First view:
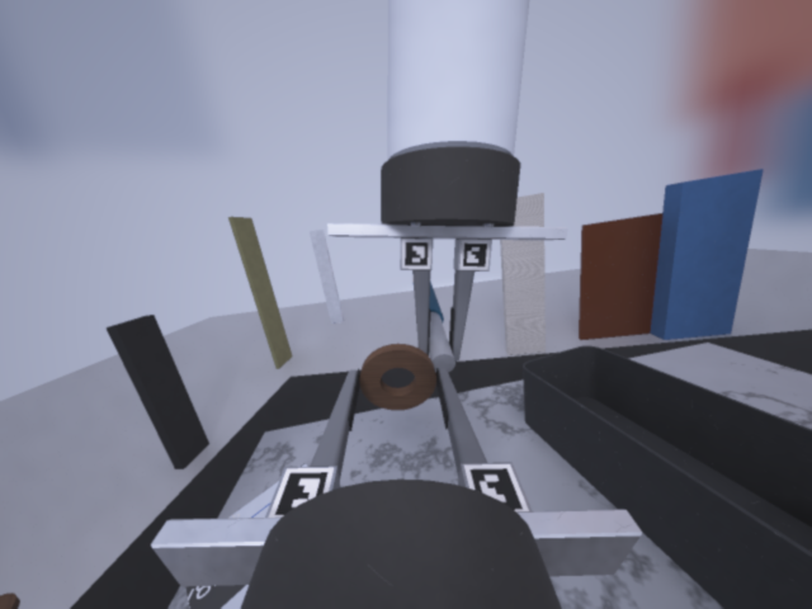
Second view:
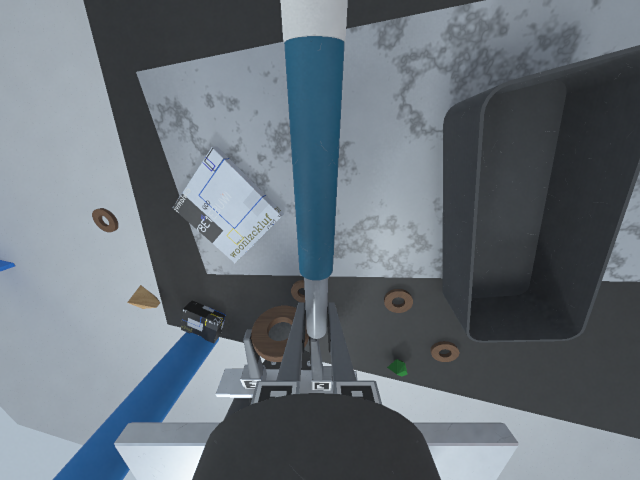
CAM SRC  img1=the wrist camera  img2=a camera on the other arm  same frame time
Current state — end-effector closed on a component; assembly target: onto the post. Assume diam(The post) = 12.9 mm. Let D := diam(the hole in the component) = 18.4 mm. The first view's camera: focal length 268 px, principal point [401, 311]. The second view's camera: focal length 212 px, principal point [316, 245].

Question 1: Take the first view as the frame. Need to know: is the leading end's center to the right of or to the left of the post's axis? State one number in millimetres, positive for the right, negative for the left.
-24.8
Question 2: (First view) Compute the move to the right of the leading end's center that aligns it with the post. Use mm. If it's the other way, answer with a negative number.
24.8
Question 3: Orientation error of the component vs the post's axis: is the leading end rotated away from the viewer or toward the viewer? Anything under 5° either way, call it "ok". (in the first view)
ok
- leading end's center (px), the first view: [398, 374]
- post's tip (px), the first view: [443, 364]
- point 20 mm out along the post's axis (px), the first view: [450, 389]
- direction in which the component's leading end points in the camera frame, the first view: [-0.03, -0.43, 0.90]
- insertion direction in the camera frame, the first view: [-0.02, -0.43, 0.90]
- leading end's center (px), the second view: [280, 328]
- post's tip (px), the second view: [316, 329]
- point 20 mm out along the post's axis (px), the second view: [316, 346]
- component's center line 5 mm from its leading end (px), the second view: [281, 332]
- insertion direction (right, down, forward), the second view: [0.00, -0.83, -0.56]
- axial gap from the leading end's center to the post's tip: 4.0 mm
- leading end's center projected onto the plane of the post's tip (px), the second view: [280, 324]
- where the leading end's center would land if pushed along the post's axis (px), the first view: [397, 369]
